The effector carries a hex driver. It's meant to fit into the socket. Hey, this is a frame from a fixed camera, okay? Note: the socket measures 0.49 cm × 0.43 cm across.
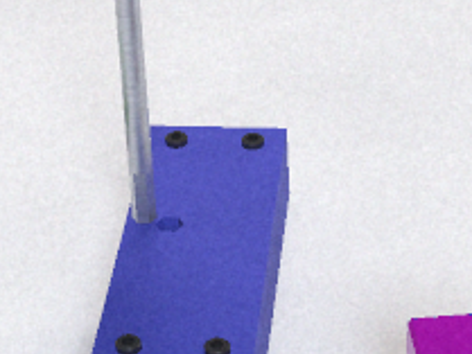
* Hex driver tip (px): [144, 218]
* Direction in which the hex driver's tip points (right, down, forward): [0.08, 0.91, 0.40]
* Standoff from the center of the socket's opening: 1.0 mm
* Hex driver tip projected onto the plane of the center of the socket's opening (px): [145, 223]
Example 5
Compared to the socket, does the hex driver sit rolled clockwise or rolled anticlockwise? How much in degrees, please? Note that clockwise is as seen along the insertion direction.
Hard to tell from this view: probably between 32° clockwise and 6° anticlockwise. A closer look or another angle would help.
